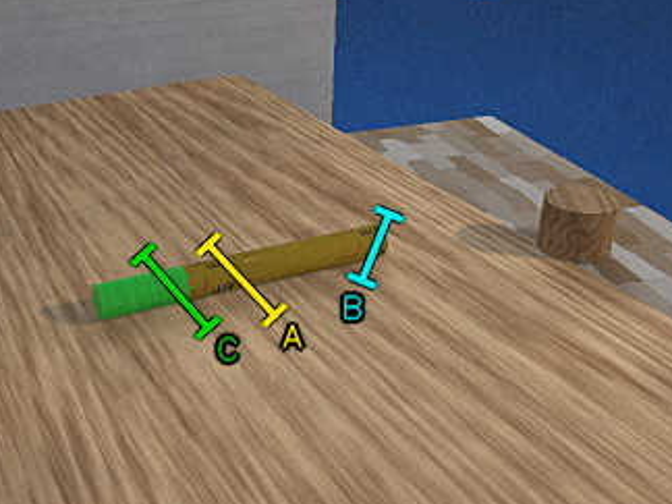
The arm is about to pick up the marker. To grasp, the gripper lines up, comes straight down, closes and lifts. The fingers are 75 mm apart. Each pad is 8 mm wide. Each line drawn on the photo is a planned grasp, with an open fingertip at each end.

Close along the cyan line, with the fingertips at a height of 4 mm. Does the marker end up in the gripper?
No
